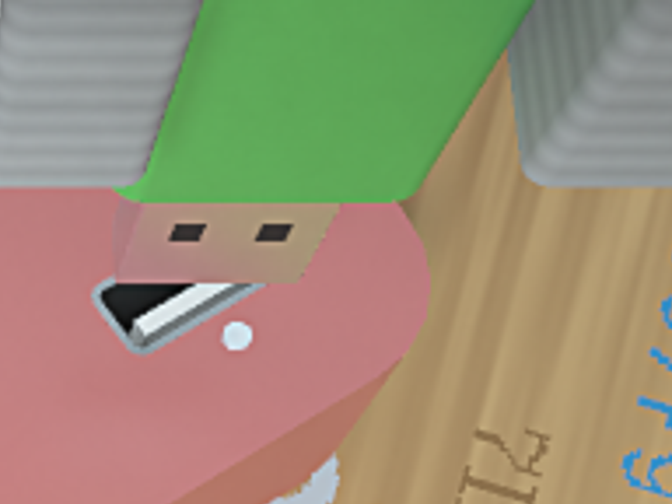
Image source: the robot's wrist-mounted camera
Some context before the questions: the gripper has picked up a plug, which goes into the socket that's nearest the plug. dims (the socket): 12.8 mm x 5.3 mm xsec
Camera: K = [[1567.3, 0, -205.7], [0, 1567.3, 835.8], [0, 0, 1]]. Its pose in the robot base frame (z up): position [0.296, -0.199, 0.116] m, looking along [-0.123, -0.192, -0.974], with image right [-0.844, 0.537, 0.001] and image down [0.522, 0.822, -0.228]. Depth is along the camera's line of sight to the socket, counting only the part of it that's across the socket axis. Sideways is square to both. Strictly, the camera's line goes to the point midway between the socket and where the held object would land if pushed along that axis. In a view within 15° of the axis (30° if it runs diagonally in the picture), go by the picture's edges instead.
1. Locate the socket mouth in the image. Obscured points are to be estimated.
[190, 279]

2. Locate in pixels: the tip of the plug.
[204, 255]

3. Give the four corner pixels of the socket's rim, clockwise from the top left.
[95, 294], [241, 209], [285, 264], [138, 351]

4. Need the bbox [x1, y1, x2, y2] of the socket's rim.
[95, 209, 285, 351]

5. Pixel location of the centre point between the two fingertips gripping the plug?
[318, 30]

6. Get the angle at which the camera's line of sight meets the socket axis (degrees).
35

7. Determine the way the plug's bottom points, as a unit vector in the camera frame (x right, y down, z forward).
[0.00, 0.23, 0.97]

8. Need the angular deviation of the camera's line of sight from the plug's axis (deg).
36

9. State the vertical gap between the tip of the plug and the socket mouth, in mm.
9

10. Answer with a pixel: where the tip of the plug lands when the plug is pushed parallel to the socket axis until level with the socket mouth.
[172, 328]

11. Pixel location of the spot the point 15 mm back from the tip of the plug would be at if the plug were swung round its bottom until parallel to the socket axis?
[273, 96]

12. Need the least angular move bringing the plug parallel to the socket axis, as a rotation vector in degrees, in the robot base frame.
[0, 0, 0]

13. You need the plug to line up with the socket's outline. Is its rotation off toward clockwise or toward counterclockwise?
It's off toward clockwise.

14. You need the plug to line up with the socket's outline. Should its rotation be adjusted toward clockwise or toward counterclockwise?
It should be adjusted toward counterclockwise.

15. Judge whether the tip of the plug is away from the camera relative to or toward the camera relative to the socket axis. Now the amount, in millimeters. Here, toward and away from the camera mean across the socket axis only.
4 mm toward

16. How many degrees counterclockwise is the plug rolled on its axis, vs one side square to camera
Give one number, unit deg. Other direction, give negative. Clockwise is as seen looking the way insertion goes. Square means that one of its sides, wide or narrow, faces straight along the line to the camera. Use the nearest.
24

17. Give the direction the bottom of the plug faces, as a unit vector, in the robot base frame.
[0.00, 0.00, -1.00]

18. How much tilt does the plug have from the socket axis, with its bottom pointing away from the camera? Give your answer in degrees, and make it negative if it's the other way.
0
